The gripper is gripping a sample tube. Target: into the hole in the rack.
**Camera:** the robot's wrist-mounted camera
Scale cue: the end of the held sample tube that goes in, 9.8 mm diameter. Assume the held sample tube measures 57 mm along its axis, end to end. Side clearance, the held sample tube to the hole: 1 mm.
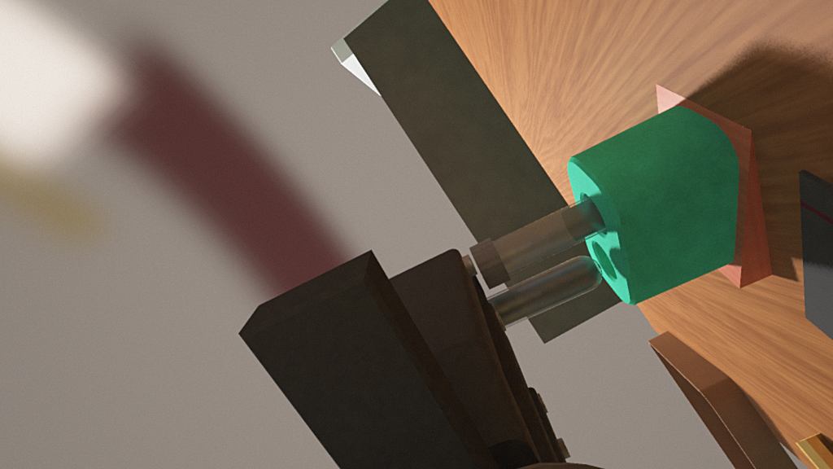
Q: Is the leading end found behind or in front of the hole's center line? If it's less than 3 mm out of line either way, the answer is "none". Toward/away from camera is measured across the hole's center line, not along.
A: in front
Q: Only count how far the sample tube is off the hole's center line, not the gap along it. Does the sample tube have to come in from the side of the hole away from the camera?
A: No
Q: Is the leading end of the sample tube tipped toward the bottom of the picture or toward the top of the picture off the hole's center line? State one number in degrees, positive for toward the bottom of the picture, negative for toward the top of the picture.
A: 0
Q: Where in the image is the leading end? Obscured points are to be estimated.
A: (599, 266)
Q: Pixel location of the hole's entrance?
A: (604, 261)
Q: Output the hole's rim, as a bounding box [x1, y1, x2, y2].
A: [592, 242, 615, 280]
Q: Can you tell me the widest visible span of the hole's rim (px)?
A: 43
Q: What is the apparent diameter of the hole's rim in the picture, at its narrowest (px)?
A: 10
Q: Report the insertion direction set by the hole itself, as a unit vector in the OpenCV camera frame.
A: [0.89, -0.44, -0.13]
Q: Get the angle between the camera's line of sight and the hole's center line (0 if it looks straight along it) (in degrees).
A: 77
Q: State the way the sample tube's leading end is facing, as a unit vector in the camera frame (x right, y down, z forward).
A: [0.89, -0.44, -0.13]
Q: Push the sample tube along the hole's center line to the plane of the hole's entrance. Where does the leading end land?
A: (609, 261)
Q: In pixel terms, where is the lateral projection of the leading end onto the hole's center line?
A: (594, 265)
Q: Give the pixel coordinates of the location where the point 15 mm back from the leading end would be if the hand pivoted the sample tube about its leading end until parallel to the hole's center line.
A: (548, 289)
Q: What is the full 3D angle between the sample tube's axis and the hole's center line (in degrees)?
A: 0
